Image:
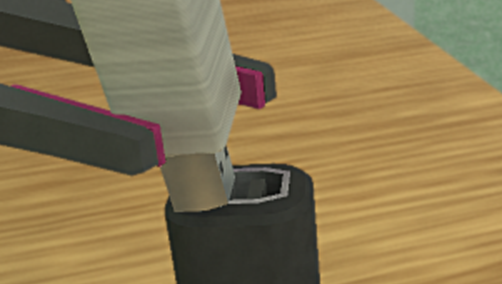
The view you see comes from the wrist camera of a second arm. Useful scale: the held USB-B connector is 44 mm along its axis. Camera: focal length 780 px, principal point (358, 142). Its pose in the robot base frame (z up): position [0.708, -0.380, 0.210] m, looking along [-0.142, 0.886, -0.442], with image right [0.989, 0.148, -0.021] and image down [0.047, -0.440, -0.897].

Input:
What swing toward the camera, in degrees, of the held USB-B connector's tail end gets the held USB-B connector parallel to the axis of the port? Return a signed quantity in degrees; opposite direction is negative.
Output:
-10.1
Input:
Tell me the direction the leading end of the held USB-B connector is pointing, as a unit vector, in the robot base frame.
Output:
[0.05, 0.20, -0.98]
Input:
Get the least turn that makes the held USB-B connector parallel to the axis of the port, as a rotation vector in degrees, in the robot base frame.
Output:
[-12, 2, 0]
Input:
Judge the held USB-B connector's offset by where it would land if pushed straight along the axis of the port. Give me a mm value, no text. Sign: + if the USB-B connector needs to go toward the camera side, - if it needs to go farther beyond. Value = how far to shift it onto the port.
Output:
-6.0
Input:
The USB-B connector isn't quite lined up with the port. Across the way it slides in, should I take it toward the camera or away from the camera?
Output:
away
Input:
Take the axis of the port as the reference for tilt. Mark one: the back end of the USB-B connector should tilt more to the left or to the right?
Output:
right
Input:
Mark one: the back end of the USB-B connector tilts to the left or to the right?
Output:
left
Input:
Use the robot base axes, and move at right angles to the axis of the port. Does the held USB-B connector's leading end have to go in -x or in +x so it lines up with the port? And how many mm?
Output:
+x, 4.6 mm
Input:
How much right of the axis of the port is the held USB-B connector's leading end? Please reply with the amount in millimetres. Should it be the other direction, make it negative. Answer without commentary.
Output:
-7.1
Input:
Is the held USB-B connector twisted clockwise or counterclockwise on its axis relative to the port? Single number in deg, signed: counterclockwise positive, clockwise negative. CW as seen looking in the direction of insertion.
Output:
-4.2
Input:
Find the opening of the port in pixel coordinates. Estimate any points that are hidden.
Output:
(255, 184)
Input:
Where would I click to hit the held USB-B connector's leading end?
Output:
(206, 192)
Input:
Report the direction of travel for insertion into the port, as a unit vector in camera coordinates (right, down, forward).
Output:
[0.03, 0.90, 0.44]
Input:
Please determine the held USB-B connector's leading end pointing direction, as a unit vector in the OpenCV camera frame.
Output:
[0.10, 0.79, 0.60]
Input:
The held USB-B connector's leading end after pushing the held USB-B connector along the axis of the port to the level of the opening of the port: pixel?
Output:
(209, 211)
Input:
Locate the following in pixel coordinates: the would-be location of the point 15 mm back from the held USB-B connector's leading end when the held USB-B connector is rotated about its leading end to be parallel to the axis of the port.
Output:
(193, 94)
